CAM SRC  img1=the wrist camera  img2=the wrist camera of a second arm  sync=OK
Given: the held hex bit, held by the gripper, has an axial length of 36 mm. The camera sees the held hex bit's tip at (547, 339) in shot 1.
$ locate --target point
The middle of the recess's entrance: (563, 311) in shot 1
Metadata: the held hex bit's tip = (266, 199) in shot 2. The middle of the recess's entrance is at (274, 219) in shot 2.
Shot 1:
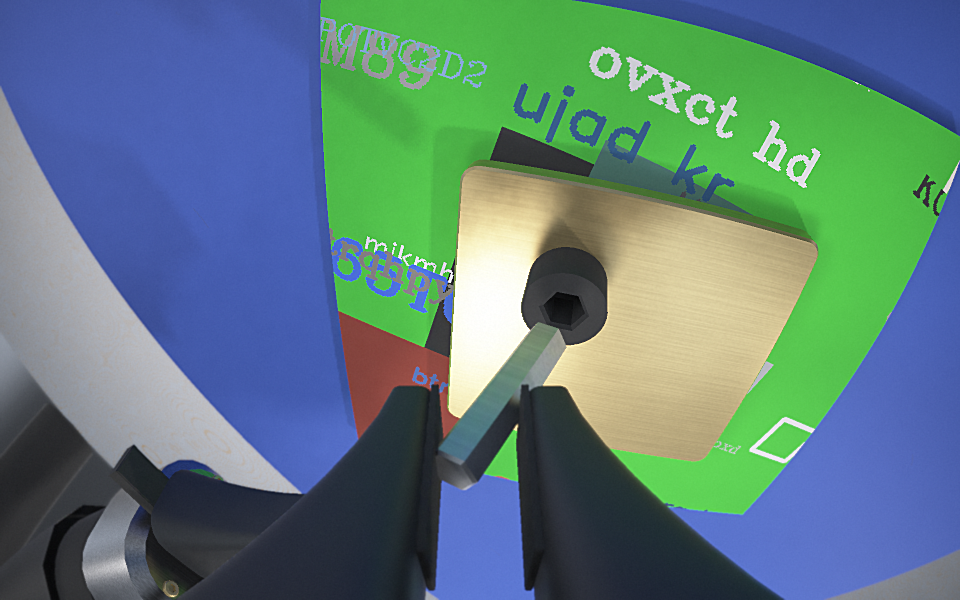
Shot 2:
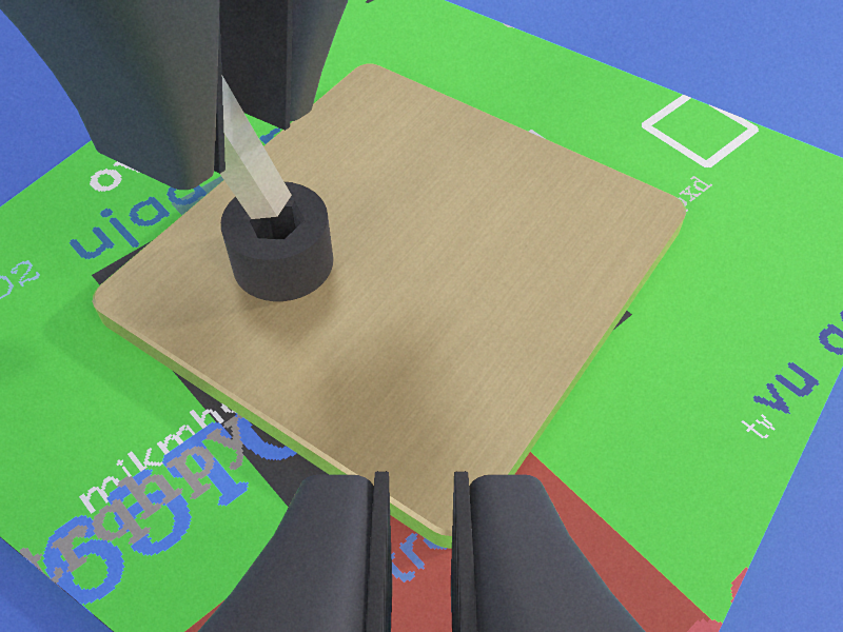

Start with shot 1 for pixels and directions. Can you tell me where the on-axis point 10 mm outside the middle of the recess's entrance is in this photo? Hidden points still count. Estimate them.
(559, 341)
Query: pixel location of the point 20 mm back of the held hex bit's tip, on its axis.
(501, 403)
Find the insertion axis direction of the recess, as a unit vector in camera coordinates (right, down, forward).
[0.22, -0.55, 0.80]
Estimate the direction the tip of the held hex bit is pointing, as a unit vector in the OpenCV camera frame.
[0.49, -0.48, 0.73]
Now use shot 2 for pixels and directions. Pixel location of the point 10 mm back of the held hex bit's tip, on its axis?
(245, 165)
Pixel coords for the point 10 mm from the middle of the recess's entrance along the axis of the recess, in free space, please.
(265, 176)
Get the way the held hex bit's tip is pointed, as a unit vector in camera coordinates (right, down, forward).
[0.16, 0.39, 0.91]
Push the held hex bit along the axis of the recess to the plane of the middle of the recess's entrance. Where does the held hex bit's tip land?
(273, 232)
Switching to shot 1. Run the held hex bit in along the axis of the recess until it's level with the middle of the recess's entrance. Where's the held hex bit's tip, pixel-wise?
(551, 316)
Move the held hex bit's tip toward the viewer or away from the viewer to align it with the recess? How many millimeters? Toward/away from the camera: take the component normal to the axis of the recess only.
Toward, 1.7 mm
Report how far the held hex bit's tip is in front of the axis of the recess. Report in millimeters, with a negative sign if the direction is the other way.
-1.7
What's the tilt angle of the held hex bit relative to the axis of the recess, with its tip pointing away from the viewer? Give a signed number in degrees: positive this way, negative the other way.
1
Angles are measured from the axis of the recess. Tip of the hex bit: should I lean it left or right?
Left.
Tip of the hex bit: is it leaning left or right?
Right.
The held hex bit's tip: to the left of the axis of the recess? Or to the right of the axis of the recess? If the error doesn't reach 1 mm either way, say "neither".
Left
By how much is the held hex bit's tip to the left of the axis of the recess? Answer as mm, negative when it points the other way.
2.5
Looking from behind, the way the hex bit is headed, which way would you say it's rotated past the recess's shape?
Counterclockwise.
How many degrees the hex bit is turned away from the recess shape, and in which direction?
5° counterclockwise
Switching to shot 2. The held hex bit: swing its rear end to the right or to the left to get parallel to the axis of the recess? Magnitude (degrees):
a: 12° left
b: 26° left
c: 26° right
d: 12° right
d
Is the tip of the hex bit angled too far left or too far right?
Too far right
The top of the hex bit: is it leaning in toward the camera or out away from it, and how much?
In toward the camera, 11 degrees
